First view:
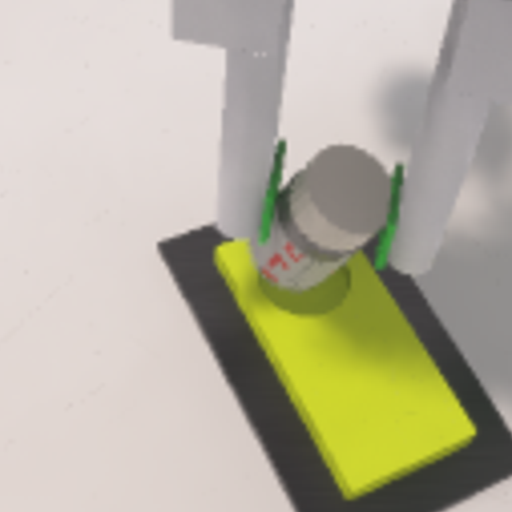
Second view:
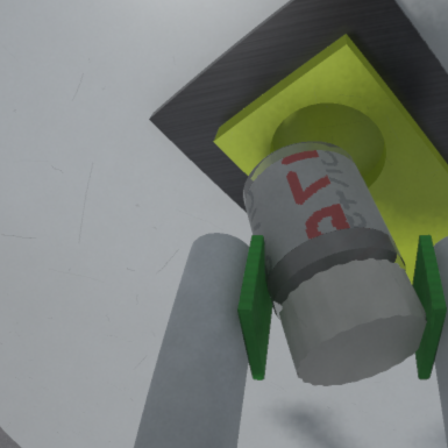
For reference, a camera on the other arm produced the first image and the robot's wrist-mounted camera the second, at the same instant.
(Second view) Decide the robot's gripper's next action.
Tilt the grasped object's back end 19° left and 9° towards the camera, pivoting on its leading end. Shift the grasped object 7 mm right. Then push it straight in.
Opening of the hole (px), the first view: [304, 276]
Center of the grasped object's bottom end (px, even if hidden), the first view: [286, 250]
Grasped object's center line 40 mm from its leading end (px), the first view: [343, 197]
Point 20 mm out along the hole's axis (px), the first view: [312, 237]
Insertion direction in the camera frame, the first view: [0.04, 0.58, 0.81]
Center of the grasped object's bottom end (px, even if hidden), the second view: [298, 180]
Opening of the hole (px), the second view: [328, 155]
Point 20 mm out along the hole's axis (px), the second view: [326, 204]
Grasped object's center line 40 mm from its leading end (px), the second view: [355, 328]
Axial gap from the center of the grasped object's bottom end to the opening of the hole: 11 mm
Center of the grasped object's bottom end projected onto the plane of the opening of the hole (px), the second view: [301, 155]
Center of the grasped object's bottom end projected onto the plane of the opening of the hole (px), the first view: [283, 271]
